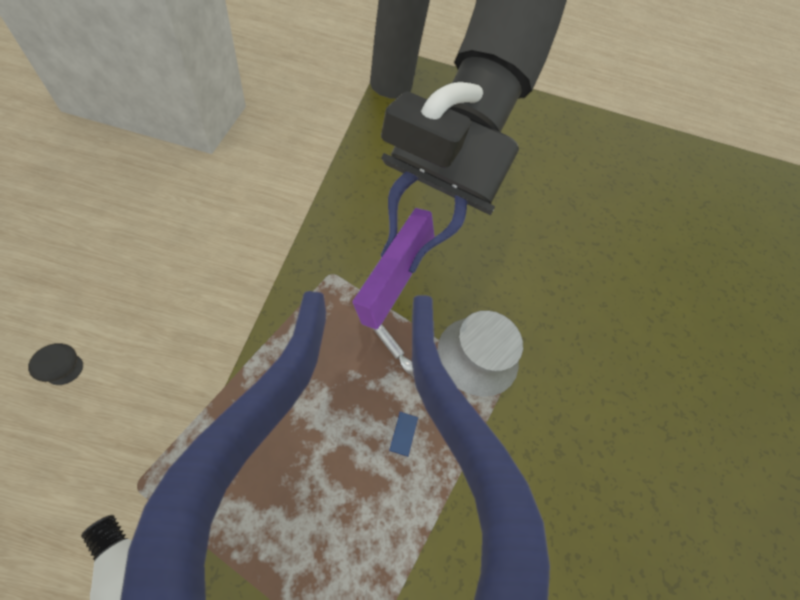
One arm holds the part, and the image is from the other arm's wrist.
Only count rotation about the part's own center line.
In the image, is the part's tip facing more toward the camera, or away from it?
toward
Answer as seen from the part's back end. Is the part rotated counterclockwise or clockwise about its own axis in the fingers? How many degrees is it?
clockwise, 18°
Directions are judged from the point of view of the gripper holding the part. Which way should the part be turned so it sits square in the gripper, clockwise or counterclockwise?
counterclockwise
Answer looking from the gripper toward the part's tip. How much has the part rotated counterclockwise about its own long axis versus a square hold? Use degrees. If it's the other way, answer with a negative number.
-18
